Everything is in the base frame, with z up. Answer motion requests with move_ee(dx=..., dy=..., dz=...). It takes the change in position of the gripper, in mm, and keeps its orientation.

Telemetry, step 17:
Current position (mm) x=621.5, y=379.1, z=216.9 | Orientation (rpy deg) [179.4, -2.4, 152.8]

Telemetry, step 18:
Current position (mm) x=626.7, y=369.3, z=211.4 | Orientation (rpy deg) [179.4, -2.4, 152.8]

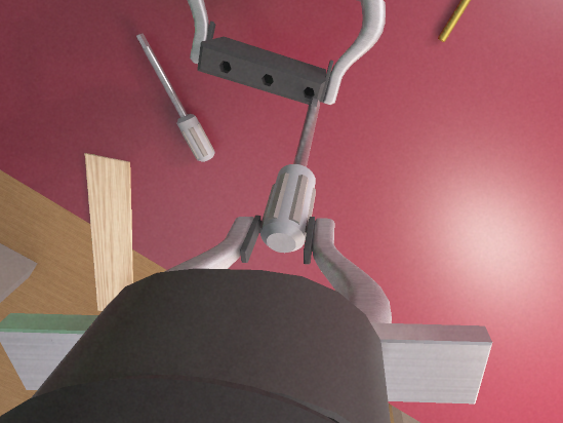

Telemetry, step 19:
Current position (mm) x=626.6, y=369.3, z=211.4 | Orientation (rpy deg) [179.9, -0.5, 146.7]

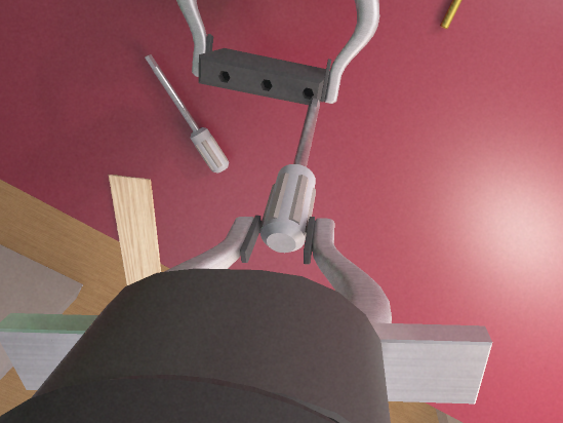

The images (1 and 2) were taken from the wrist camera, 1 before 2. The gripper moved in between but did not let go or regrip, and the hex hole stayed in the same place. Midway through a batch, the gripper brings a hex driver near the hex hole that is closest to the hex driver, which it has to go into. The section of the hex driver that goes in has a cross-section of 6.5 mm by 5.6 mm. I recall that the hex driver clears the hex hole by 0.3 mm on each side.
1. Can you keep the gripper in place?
move_ee(dx=0.0, dy=0.0, dz=0.0)
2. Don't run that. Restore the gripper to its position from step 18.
move_ee(dx=0.1, dy=0.0, dz=0.0)
